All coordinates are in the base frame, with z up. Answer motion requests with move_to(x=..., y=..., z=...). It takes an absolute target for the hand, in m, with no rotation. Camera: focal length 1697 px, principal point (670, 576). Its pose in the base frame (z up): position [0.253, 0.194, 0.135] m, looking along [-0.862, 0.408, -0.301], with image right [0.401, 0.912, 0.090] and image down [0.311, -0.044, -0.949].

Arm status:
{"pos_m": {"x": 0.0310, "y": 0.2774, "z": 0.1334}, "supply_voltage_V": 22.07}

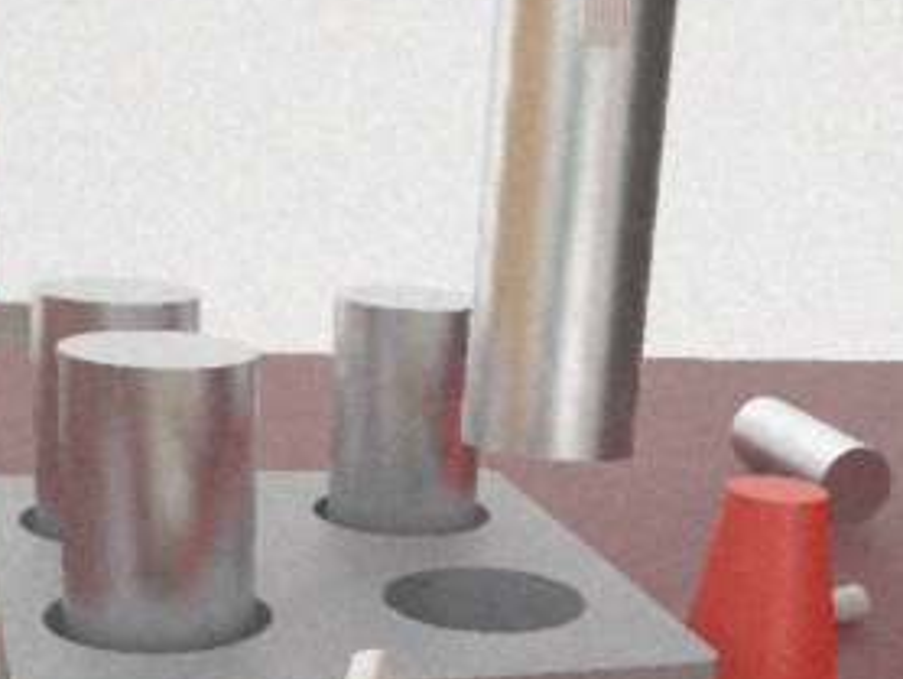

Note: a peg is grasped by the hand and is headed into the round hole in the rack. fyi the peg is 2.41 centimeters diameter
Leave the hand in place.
move_to(x=0.0310, y=0.2774, z=0.1334)
